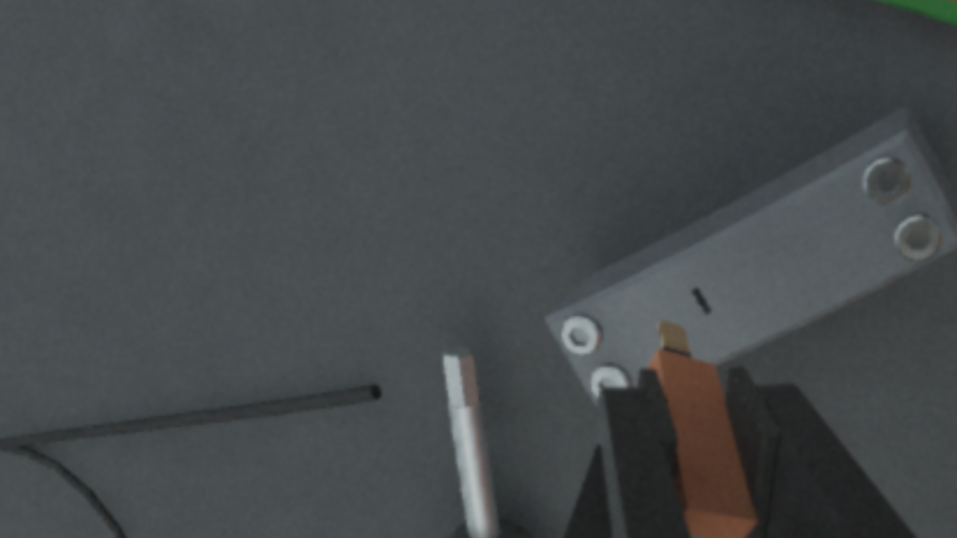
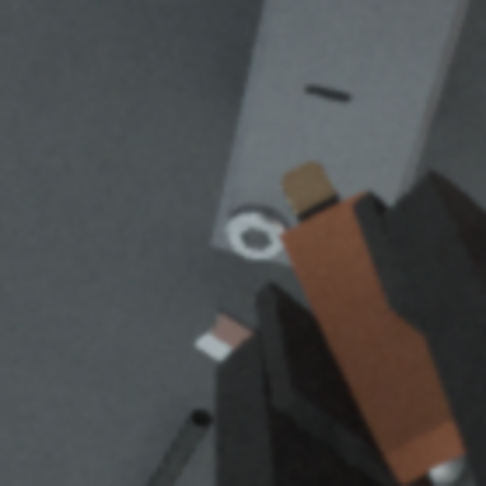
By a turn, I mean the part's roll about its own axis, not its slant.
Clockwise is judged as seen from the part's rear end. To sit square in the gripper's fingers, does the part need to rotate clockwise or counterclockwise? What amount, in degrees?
counterclockwise, 19.6°
